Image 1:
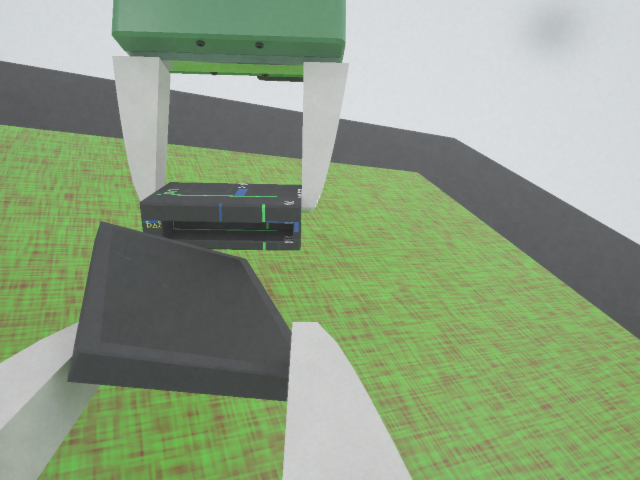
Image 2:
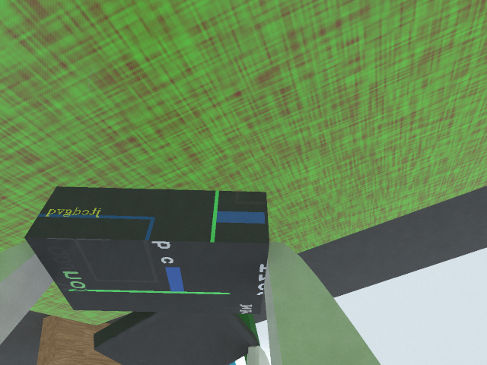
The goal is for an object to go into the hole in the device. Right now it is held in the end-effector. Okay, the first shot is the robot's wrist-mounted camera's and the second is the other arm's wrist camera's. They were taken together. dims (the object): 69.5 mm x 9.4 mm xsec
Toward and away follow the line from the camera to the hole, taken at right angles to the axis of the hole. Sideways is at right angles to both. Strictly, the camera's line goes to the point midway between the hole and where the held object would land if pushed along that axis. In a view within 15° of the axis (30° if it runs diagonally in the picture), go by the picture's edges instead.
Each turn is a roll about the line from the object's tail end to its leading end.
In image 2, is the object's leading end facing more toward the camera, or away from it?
Toward
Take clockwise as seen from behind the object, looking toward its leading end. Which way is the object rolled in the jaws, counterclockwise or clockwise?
Clockwise
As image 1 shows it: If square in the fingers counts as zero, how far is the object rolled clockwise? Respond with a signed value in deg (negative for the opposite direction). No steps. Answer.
23
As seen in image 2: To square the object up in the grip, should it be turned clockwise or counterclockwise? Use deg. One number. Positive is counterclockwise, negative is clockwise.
-23
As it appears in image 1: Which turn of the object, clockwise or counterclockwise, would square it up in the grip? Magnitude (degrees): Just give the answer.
23° counterclockwise
